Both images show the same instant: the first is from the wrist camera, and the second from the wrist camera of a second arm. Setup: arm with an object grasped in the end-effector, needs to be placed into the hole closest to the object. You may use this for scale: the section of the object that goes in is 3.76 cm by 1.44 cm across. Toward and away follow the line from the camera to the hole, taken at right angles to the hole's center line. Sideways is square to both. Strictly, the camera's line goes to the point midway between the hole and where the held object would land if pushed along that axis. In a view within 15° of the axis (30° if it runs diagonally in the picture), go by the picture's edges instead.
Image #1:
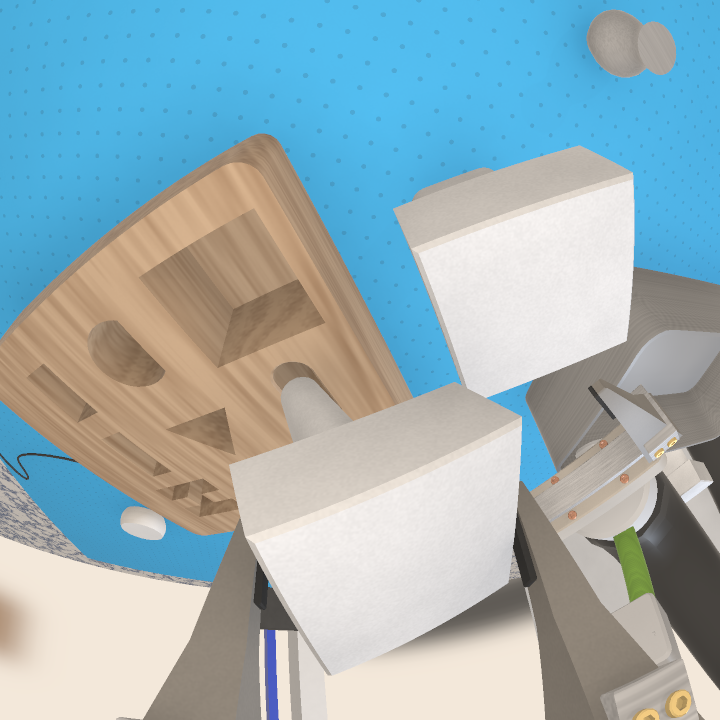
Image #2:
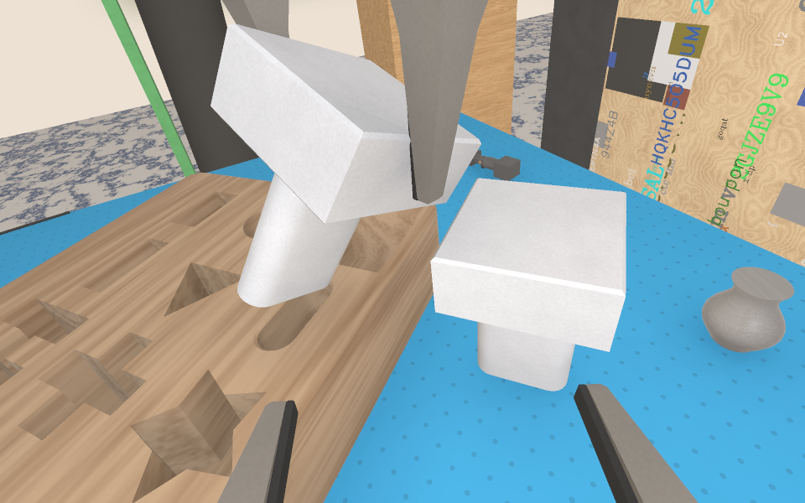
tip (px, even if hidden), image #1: (307, 424)
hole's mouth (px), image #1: (308, 397)
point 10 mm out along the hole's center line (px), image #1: (308, 418)
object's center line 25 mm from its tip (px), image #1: (330, 457)
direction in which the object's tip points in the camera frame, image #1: [-0.39, -0.26, 0.88]
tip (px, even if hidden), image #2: (286, 285)
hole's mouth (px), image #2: (295, 310)
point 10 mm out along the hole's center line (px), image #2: (288, 291)
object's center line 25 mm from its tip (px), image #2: (307, 233)
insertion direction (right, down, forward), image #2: [0.11, 0.80, 0.59]
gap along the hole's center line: 12.7 mm
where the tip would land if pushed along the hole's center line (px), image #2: (295, 309)
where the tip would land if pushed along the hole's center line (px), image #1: (308, 397)
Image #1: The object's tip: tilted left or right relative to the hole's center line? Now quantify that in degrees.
16.1° left
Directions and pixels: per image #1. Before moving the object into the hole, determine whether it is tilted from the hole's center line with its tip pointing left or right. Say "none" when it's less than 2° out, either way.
left
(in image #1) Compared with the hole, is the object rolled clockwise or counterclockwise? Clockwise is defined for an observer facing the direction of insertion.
clockwise
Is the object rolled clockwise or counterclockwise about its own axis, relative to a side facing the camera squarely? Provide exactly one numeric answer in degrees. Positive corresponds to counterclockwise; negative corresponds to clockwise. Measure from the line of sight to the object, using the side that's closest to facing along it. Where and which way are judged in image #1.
-16.8
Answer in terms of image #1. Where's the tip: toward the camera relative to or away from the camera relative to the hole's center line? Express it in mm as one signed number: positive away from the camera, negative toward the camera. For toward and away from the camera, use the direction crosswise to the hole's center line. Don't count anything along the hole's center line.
0.1
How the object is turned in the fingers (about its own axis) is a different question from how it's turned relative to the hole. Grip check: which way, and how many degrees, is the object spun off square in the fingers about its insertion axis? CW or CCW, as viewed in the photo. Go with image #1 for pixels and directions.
CCW 8.7°
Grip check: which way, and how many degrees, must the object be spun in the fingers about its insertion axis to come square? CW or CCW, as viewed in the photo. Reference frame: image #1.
CW 8.7°
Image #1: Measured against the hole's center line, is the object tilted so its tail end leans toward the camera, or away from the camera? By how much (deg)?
27.9° toward
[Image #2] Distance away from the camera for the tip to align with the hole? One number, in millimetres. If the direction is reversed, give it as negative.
-0.1
